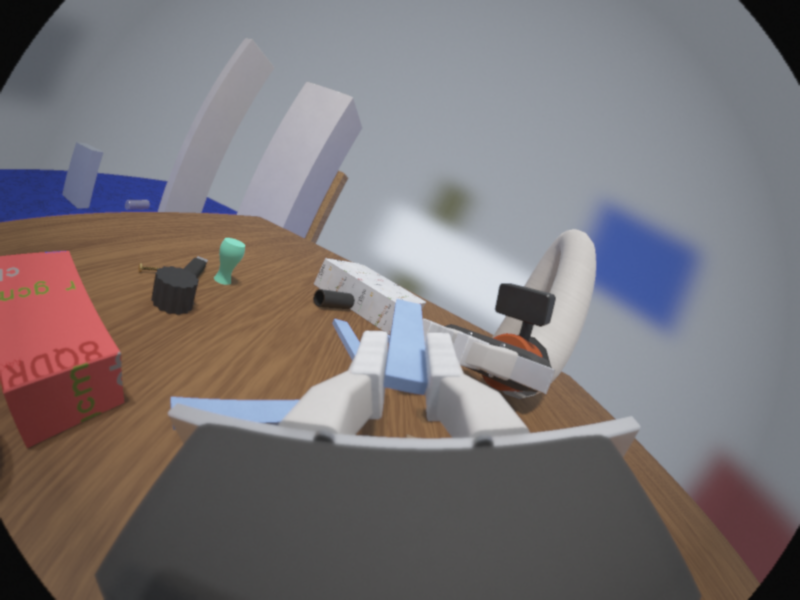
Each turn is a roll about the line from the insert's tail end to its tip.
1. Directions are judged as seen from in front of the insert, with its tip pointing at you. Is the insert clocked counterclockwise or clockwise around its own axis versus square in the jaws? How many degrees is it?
12.1 deg counterclockwise
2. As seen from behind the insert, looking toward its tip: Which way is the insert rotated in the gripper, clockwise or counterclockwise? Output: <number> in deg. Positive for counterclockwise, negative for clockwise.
-12.1
